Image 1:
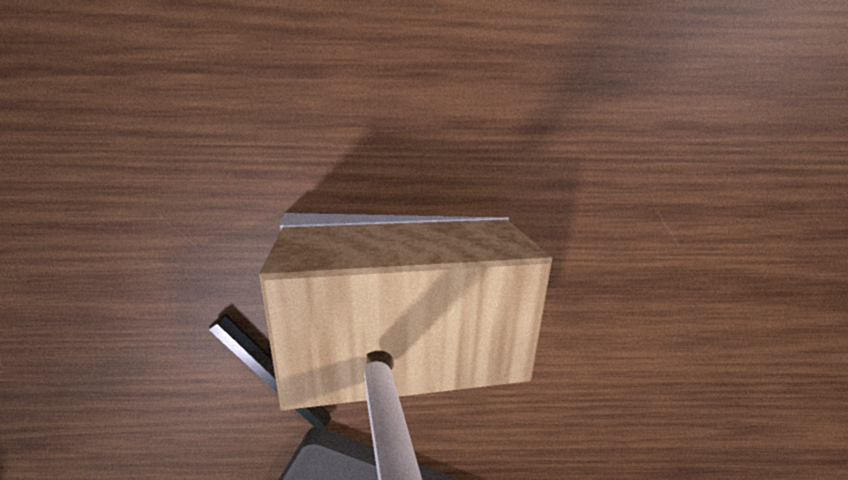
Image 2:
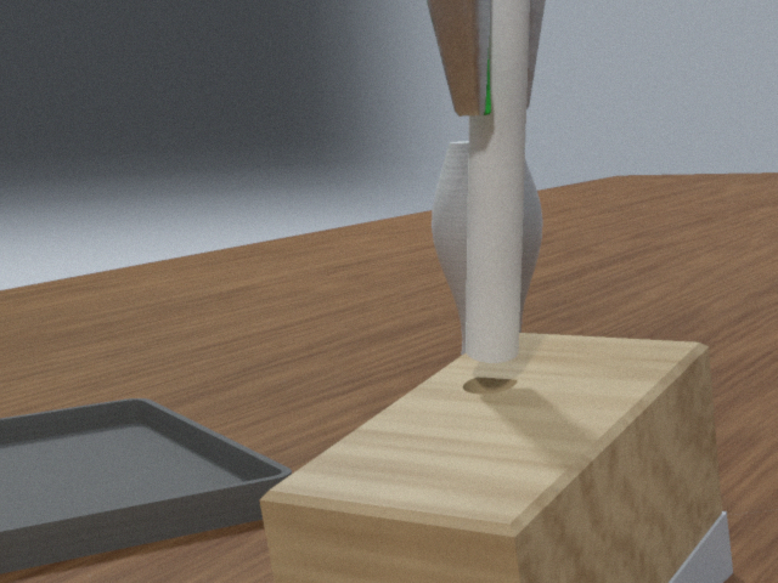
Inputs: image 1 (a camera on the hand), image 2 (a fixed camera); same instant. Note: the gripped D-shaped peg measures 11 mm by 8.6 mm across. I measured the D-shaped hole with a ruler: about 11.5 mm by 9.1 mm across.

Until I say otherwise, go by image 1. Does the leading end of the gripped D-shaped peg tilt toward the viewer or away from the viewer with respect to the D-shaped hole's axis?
away
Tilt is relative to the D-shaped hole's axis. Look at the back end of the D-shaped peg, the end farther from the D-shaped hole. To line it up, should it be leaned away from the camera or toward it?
Away
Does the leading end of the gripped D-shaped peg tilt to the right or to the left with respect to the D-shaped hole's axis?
left
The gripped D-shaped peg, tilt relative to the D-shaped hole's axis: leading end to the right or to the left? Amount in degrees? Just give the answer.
left, 4°
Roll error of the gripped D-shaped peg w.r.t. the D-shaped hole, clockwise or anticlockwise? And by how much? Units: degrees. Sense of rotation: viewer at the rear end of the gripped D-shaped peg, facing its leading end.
anticlockwise, 1°
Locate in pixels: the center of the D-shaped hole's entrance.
(376, 364)
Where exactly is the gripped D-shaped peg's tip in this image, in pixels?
(374, 377)
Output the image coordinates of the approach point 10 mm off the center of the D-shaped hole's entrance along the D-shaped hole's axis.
(379, 386)
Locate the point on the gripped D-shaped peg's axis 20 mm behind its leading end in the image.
(382, 419)
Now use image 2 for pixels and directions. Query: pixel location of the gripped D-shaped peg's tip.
(492, 350)
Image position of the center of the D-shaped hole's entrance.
(490, 383)
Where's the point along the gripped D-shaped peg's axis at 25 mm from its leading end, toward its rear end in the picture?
(494, 238)
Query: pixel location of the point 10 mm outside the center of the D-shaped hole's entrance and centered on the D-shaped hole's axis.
(484, 338)
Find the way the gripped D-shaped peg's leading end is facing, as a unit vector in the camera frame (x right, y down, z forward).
[0.01, 0.91, 0.41]
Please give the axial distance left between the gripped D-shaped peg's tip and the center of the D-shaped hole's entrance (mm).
7 mm
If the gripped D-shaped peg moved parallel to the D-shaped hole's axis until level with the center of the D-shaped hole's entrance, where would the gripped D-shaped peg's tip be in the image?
(496, 382)
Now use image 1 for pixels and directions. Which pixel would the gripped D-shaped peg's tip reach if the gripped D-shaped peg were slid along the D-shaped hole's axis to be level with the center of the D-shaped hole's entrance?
(373, 362)
